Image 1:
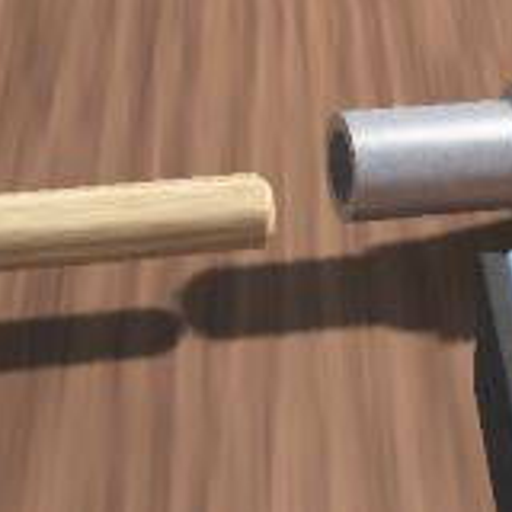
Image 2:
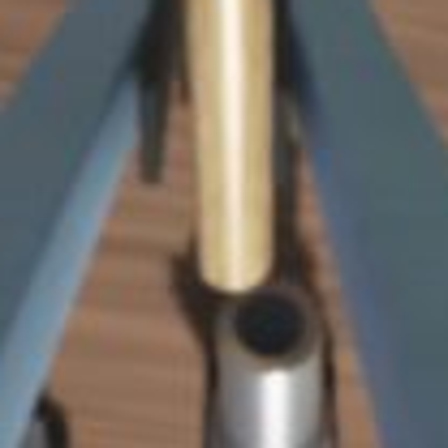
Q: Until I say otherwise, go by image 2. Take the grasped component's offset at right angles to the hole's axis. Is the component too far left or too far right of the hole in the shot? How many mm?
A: Left, 4 mm

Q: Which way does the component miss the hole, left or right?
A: left

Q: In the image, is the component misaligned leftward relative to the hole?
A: Yes

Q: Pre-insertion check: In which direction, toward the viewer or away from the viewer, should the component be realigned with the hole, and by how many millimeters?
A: Toward the viewer, 2 mm

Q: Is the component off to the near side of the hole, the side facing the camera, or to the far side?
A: far
